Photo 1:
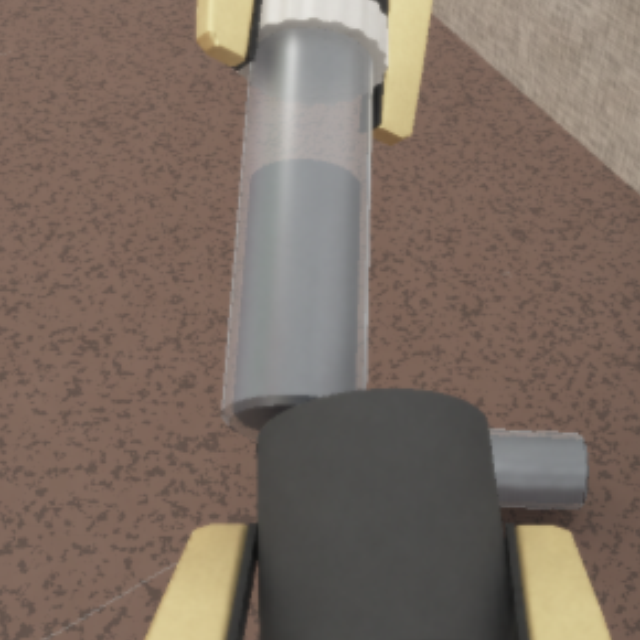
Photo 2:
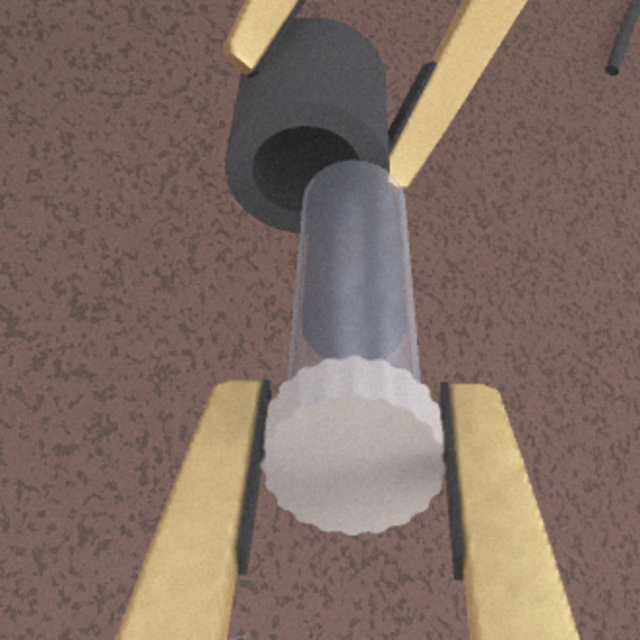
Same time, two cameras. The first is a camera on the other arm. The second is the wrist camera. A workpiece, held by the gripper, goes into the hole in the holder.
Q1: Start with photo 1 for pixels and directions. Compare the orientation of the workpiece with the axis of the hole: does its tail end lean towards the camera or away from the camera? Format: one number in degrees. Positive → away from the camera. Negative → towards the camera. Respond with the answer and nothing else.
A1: -6.0

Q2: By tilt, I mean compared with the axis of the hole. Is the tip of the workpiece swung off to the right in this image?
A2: No.

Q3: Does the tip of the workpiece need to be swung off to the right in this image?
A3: Yes.

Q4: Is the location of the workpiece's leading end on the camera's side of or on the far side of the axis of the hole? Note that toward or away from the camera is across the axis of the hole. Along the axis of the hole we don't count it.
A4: camera's side

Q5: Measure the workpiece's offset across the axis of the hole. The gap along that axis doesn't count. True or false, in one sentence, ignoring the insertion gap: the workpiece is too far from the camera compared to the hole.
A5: False, it is not too far from the camera.

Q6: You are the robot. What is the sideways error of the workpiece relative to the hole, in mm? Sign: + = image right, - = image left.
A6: -10.0 mm

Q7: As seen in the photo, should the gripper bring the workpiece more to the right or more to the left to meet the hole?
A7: It should bring it more to the right.

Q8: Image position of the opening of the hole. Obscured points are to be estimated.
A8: (373, 438)

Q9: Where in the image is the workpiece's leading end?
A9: (293, 425)

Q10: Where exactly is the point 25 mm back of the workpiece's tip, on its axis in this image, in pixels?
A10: (302, 248)

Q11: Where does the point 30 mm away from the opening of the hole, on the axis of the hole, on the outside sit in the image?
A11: (358, 239)

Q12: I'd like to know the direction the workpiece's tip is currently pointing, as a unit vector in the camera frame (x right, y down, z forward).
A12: [-0.01, 0.87, -0.49]

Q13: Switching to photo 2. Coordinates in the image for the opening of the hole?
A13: (307, 171)

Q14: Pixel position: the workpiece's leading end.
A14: (354, 202)

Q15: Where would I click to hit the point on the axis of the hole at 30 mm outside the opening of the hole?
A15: (298, 289)

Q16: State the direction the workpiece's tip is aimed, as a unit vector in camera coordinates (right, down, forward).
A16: [0.02, -0.40, 0.92]

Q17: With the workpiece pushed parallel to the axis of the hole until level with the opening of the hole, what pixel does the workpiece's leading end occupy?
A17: (354, 195)

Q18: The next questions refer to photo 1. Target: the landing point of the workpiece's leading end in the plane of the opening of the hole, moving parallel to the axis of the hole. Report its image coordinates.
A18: (293, 439)
